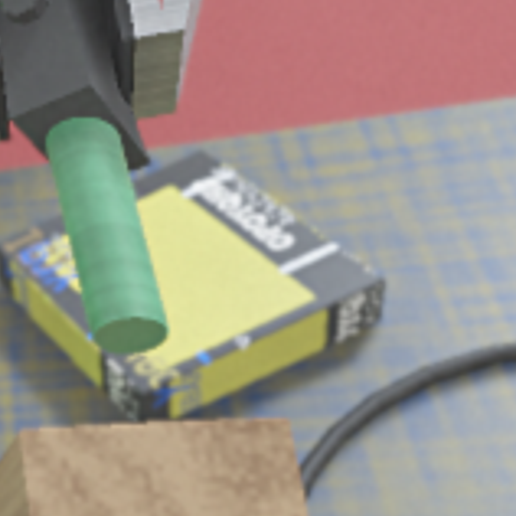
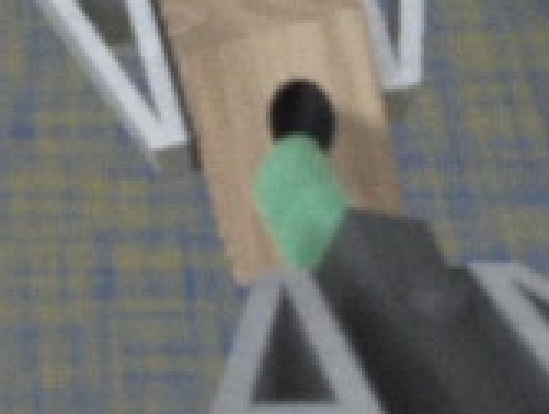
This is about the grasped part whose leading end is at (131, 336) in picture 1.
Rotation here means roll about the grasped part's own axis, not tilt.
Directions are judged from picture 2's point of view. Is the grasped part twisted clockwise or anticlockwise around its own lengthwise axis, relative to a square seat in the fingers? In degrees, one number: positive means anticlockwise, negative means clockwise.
-18

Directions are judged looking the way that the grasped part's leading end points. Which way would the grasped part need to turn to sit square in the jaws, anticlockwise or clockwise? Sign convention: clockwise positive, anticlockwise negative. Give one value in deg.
-18

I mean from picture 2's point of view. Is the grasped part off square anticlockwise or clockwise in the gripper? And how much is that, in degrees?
Clockwise, 18 degrees
